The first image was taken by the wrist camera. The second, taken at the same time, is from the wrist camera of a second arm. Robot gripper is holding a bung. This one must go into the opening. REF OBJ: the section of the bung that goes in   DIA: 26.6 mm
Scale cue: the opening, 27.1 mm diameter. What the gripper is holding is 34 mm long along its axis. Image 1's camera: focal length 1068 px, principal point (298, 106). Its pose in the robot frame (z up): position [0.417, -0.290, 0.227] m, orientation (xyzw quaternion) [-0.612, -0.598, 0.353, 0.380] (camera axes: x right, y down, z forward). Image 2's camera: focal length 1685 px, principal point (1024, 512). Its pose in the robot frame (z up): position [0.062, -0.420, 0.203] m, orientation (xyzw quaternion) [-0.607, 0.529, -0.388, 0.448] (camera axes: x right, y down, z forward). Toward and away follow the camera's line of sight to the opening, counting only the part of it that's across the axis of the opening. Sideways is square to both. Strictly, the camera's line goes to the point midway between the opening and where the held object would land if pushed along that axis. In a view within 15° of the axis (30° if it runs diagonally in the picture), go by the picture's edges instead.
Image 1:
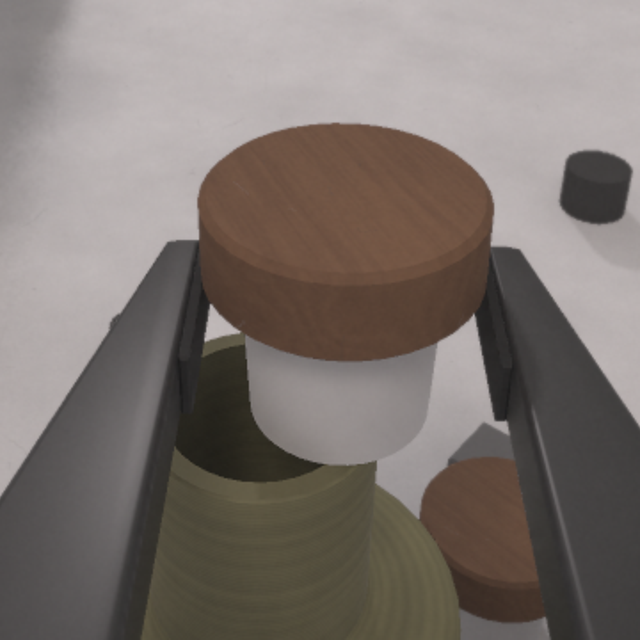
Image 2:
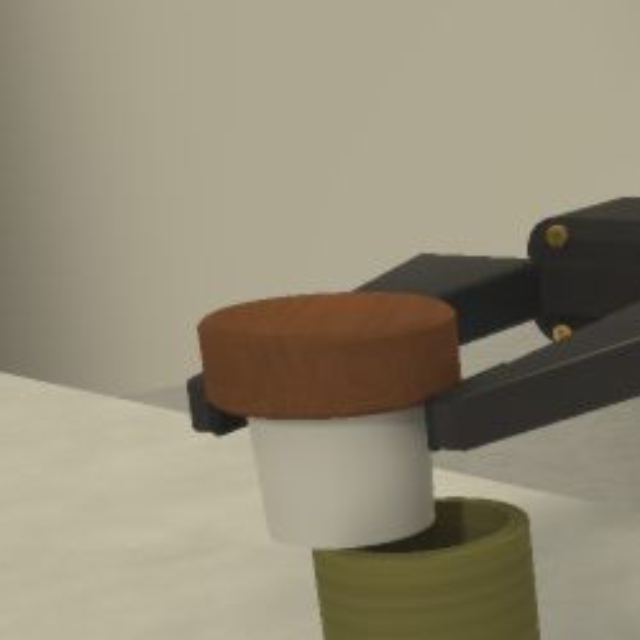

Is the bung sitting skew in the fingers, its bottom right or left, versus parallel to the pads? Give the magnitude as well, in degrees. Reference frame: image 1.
0°
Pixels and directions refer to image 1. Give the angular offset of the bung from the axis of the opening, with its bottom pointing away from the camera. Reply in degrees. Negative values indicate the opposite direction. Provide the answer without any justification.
0
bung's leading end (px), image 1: (339, 398)
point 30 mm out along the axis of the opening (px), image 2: (400, 342)
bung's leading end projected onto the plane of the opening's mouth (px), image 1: (339, 399)
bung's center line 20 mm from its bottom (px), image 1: (342, 282)
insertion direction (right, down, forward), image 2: [0.00, 0.96, 0.30]
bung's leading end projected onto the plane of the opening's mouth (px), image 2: (353, 525)
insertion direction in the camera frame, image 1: [-0.02, 0.89, 0.46]
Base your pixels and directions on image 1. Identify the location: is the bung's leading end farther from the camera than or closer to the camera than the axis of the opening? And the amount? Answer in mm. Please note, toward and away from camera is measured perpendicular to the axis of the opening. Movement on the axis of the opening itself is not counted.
2.0 mm farther
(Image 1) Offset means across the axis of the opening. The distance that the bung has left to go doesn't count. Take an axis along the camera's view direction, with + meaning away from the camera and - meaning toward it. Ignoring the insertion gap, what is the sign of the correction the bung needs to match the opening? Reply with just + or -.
-
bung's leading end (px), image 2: (352, 523)
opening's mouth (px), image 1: (260, 407)
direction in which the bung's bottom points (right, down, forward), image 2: [-0.01, 0.95, 0.30]
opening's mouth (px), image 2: (421, 526)
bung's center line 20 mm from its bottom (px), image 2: (339, 403)
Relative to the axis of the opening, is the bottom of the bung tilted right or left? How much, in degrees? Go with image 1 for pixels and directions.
1° right
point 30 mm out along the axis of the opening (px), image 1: (262, 227)
